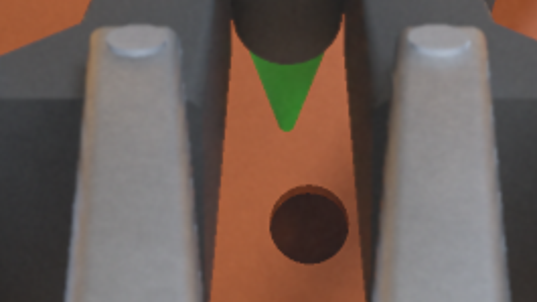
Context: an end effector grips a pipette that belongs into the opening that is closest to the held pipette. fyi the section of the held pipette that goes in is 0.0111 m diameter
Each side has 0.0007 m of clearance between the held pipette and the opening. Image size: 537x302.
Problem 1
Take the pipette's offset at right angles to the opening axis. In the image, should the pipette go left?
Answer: No
